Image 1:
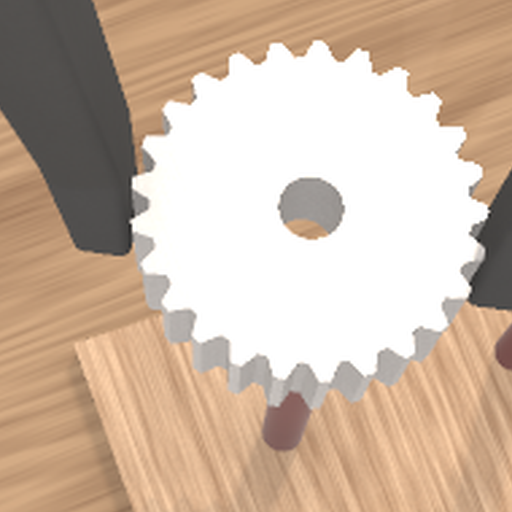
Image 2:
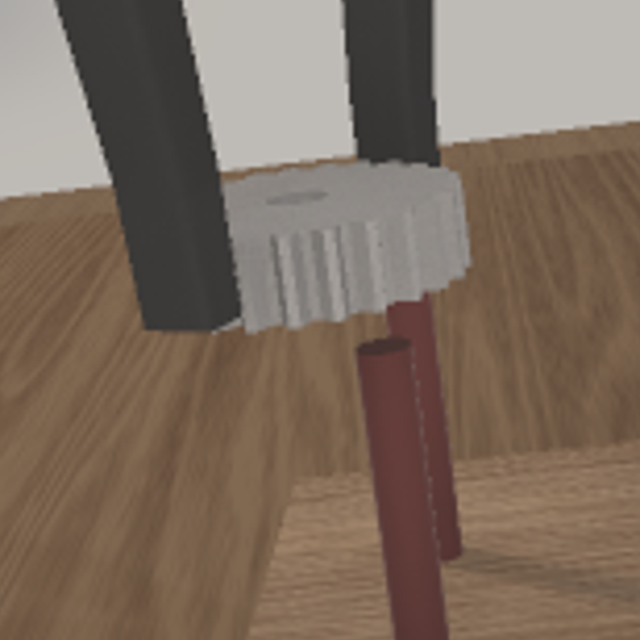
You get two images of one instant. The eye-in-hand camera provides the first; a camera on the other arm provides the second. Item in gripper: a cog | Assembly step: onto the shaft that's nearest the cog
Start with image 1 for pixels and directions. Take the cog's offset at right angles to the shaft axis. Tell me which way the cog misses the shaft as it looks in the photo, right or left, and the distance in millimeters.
Left, 4.7 millimeters
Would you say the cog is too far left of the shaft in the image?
Yes
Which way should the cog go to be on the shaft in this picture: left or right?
right
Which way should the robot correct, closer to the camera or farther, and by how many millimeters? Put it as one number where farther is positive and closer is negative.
-9.3 mm
